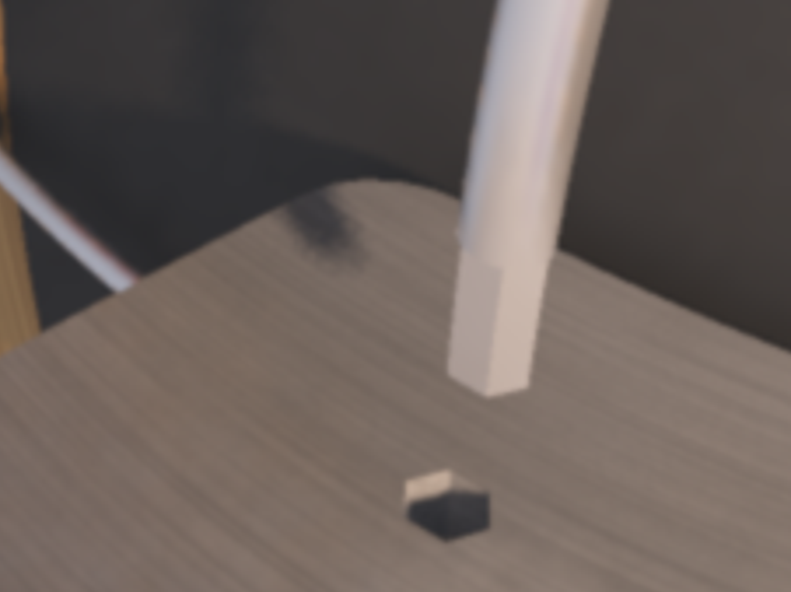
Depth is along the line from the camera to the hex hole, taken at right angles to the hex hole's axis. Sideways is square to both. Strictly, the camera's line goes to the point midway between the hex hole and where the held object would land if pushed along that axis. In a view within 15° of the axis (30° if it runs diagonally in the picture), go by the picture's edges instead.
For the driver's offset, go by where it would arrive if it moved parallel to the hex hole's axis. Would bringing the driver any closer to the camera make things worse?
No
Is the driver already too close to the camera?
No
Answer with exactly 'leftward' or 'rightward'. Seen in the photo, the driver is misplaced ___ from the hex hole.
rightward
